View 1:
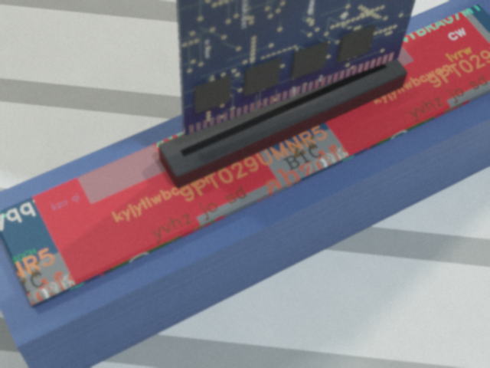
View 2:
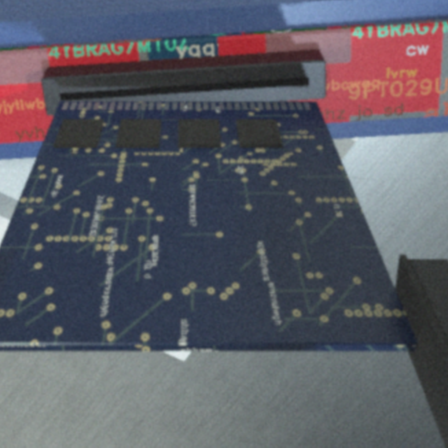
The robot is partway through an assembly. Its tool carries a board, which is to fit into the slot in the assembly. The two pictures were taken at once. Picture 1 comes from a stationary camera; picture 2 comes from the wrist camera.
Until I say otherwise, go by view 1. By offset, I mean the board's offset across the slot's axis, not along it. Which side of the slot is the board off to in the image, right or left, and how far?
Right, 1.3 mm

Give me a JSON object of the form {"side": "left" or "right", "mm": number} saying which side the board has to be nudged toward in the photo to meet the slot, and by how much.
{"side": "left", "mm": 1.3}
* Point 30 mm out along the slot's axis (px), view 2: [183, 157]
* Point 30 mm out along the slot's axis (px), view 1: [297, 37]
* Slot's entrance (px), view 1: [287, 107]

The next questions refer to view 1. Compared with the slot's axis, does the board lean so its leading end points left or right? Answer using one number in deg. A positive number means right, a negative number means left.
0

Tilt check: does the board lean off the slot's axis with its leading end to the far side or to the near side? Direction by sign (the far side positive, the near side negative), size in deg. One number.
0
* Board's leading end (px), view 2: [188, 103]
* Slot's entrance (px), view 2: [184, 89]
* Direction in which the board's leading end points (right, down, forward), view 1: [-0.04, 0.51, 0.86]
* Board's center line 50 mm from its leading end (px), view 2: [188, 255]
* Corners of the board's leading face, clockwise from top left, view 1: [186, 130], [391, 56], [394, 60], [189, 134]

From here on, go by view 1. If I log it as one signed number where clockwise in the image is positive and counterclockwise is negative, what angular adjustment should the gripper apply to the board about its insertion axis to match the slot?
-4°

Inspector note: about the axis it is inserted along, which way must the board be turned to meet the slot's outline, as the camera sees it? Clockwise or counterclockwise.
counterclockwise
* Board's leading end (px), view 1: [294, 94]
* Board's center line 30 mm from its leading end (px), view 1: [304, 20]
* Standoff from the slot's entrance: 6.4 mm
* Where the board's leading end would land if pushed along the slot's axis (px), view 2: [188, 91]
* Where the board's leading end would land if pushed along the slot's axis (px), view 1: [292, 107]
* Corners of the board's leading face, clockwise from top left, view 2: [64, 101], [311, 101], [311, 106], [64, 106]
